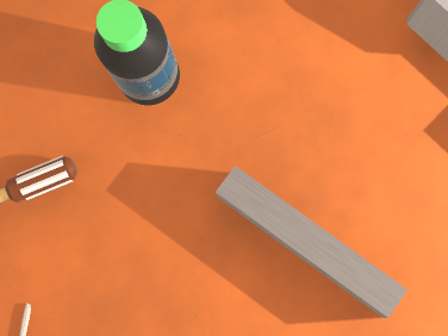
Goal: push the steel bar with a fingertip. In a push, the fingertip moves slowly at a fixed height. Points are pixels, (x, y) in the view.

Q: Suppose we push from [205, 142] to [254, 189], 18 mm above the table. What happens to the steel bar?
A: It slides along with almost no turn.
